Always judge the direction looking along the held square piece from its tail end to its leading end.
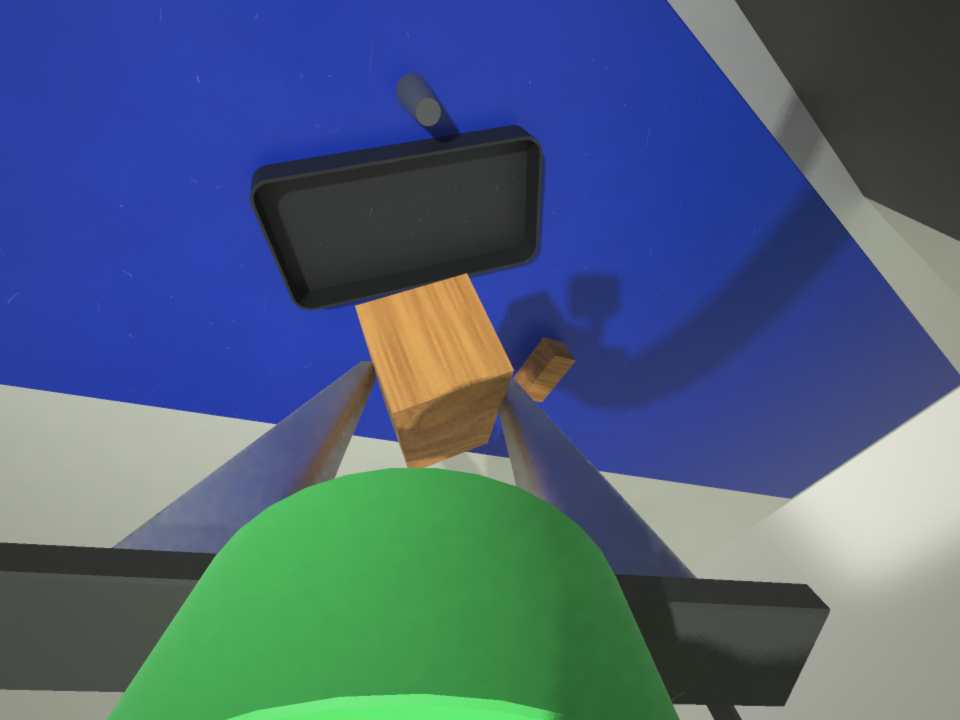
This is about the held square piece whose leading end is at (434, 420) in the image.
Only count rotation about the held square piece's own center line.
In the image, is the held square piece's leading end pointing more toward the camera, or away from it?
away
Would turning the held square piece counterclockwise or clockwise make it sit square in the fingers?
clockwise
